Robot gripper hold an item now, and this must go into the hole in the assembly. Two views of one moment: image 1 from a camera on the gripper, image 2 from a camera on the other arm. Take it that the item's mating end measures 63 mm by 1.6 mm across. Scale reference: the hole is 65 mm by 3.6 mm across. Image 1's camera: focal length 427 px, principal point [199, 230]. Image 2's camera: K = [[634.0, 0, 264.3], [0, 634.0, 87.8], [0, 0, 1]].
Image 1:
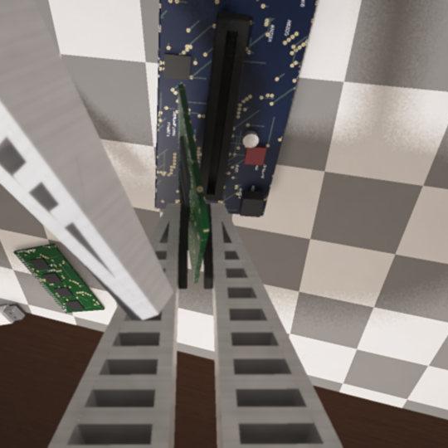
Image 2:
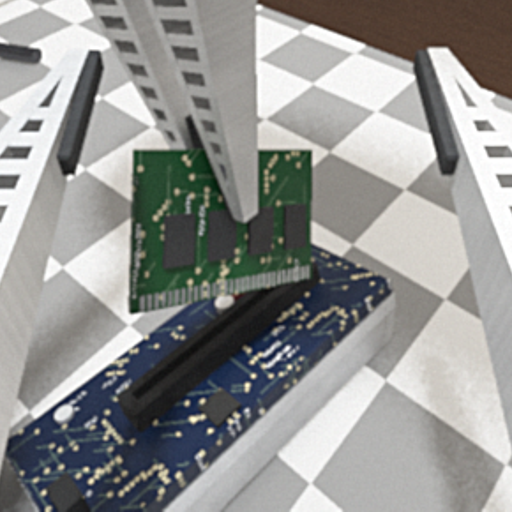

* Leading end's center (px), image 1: [180, 146]
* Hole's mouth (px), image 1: [220, 124]
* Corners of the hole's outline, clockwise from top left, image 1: [226, 30], [238, 31], [214, 194], [206, 194]
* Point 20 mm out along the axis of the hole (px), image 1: [221, 154]
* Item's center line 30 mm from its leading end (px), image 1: [195, 233]
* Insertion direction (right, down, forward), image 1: [0.00, -0.68, 0.73]
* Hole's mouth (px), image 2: [224, 323]
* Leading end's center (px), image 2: [231, 294]
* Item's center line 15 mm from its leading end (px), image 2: [231, 237]
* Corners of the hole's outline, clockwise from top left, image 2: [130, 393], [296, 261], [304, 265], [137, 400]
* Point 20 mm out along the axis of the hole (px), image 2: [208, 271]
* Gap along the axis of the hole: 0.0202 m
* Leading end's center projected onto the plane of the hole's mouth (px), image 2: [248, 349]
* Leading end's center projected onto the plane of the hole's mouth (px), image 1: [182, 115]
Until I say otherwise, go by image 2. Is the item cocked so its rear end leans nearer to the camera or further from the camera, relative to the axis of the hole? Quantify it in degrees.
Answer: Further, 24 degrees
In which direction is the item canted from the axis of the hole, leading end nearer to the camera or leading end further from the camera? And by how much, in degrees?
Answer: Nearer, 24 degrees
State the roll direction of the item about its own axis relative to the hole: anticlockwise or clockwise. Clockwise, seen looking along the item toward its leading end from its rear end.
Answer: Anticlockwise
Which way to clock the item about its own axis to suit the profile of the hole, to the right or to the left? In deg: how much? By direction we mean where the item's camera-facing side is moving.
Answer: Left, 5 degrees
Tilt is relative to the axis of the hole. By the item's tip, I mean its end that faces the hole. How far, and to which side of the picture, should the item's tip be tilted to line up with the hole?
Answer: 19° to the right
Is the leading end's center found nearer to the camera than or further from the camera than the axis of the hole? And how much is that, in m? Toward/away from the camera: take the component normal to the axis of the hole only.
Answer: Nearer, 0.0133 m
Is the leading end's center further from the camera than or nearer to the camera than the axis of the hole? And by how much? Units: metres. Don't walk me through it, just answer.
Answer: Nearer, 0.0133 m
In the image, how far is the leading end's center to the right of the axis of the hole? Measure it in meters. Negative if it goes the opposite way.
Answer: 0.0041
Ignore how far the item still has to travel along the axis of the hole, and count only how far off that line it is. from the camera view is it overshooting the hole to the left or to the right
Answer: to the right
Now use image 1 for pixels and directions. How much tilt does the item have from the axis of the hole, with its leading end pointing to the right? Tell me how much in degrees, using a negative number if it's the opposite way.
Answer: -10
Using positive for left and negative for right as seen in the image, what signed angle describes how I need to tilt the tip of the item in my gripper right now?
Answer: -10°
